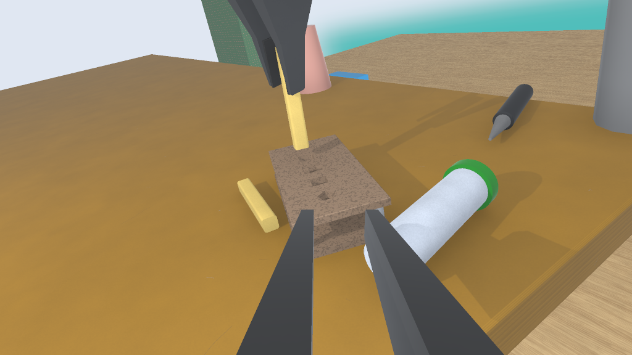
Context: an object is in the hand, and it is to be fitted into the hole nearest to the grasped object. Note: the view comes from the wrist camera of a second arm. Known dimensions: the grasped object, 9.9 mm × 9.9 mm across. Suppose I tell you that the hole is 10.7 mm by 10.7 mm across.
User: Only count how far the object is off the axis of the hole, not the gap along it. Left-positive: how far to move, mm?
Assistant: -1.7 mm
